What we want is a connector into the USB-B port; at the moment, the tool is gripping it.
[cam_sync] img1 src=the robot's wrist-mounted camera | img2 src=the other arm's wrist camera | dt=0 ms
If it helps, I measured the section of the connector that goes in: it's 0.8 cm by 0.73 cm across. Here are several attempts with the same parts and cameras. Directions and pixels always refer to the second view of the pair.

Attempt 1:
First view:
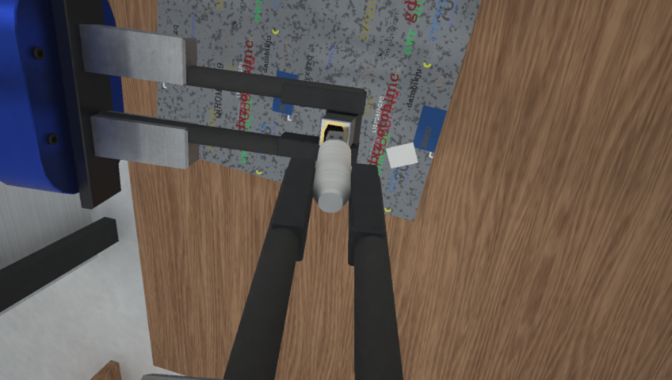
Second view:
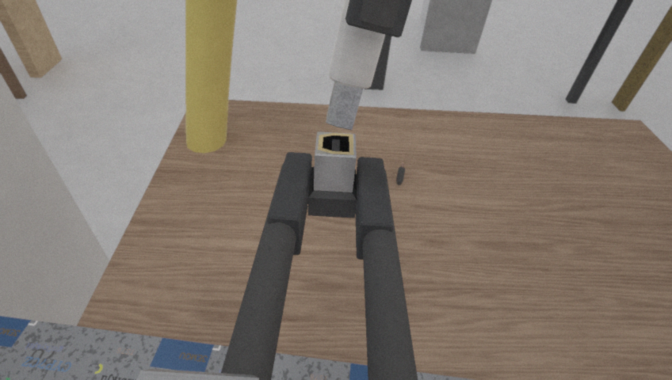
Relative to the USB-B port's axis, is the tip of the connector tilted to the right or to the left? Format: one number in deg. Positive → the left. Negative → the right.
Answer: +10

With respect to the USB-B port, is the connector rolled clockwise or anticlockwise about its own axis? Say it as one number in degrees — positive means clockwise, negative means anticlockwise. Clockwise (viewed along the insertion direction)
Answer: 0

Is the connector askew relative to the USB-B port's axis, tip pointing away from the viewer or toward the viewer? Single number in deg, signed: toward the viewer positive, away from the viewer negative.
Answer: +11

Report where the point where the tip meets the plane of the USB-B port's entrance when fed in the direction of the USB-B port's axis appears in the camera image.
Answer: [337, 139]

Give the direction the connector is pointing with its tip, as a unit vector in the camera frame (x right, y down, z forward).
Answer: [-0.23, 0.85, 0.48]

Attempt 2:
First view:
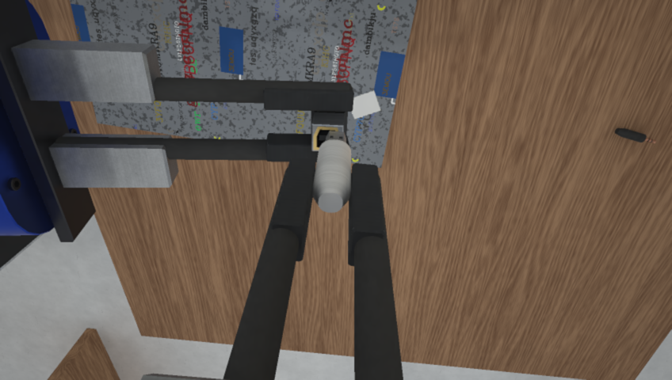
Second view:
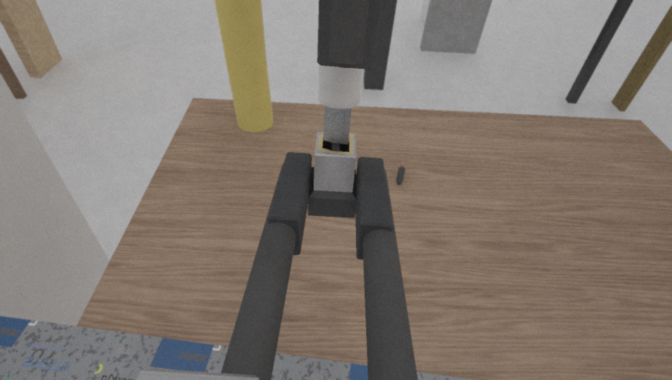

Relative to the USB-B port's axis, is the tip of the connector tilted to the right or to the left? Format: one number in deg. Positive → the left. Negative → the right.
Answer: 0

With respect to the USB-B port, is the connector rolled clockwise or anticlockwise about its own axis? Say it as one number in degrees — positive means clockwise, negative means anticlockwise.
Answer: +3

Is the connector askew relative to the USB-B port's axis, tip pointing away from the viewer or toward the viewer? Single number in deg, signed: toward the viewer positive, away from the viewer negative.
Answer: 0

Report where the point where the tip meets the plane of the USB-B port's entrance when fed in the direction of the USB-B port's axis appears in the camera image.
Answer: [336, 136]

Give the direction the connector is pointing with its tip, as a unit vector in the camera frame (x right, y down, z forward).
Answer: [-0.06, 0.76, 0.65]

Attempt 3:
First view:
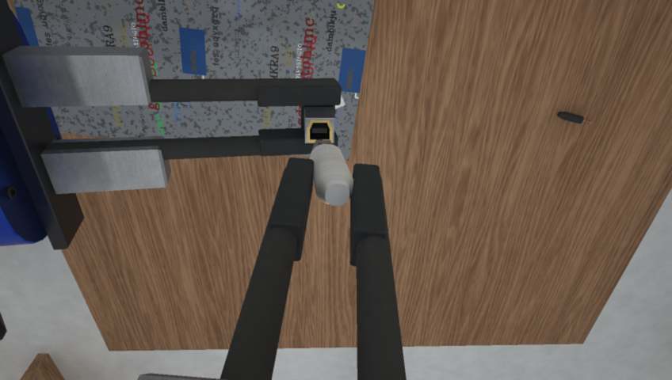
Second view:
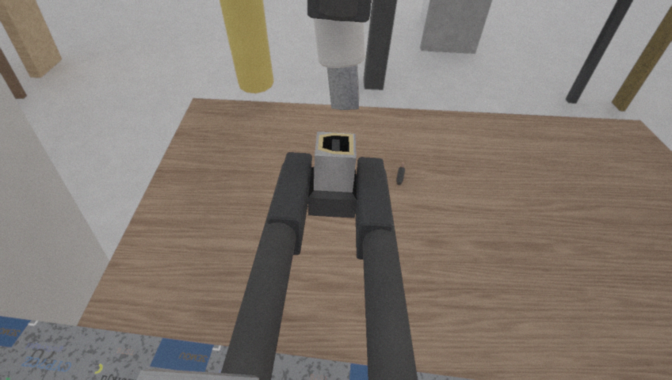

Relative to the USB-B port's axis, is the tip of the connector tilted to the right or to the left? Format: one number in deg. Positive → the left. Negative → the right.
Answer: -9

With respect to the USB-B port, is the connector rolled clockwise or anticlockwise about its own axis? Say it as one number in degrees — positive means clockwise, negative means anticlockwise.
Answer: +2

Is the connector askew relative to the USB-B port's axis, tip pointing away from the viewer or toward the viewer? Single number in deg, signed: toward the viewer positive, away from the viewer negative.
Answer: +2

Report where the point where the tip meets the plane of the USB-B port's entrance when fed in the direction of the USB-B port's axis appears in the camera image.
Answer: [342, 142]

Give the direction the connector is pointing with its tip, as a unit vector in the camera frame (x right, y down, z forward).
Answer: [0.09, 0.78, 0.62]

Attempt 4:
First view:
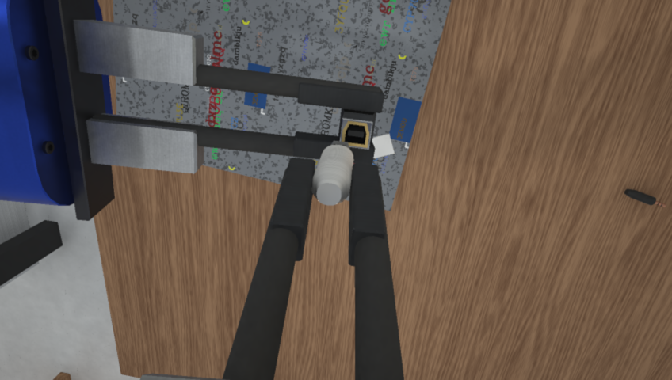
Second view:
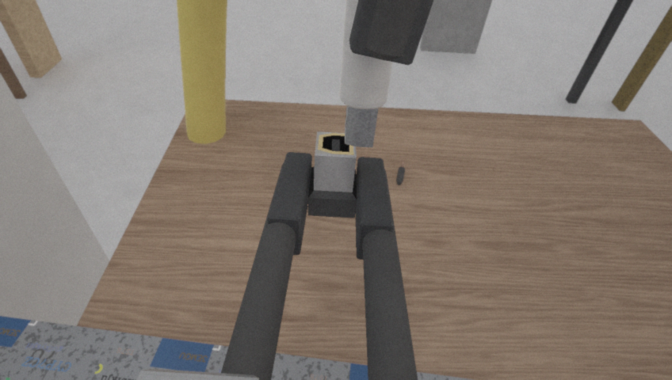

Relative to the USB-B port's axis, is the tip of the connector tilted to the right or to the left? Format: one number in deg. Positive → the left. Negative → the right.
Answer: 0

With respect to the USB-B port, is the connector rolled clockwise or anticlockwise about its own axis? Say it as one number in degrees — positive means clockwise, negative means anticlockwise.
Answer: -1

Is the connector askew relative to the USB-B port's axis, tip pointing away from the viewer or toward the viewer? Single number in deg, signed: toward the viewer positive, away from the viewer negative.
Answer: 0

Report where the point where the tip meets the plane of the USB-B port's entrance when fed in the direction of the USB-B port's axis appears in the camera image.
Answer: [356, 155]

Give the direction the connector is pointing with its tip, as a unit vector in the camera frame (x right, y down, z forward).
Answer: [-0.06, 0.76, 0.65]
